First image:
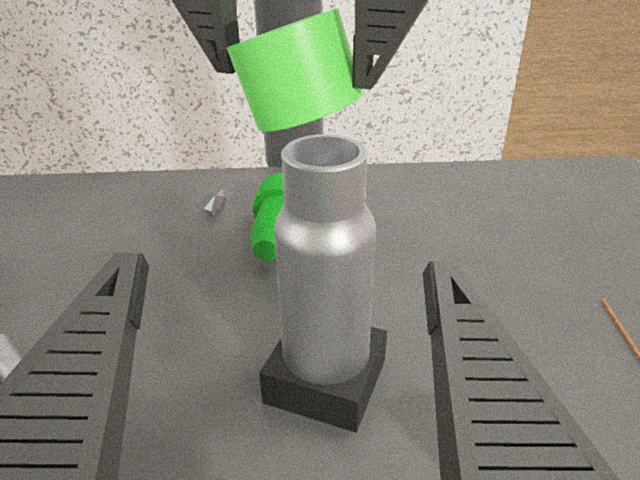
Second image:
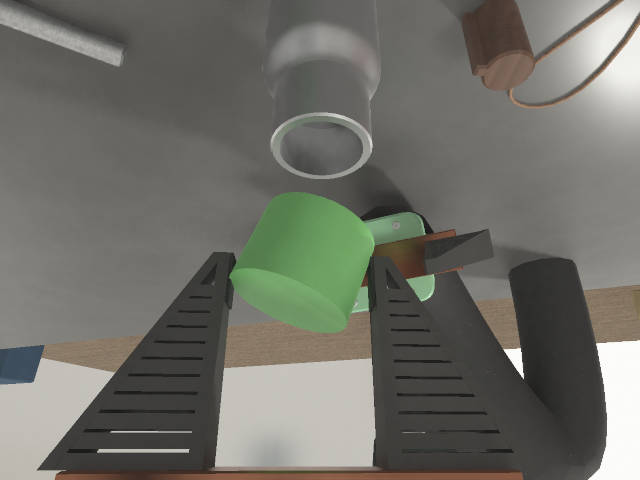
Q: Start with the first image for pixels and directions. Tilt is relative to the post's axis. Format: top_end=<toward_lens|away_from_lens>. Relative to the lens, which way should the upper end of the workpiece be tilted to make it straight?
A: top_end=toward_lens
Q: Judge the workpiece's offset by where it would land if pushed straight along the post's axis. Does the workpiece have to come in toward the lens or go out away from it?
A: out
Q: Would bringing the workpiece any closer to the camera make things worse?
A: Yes
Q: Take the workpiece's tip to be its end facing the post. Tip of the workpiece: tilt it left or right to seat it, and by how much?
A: Left by 18°
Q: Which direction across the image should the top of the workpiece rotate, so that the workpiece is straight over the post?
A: Right
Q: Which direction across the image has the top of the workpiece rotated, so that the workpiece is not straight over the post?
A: Left
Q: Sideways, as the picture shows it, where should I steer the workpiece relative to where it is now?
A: Further right
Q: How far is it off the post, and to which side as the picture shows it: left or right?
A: 4.4 mm to the left
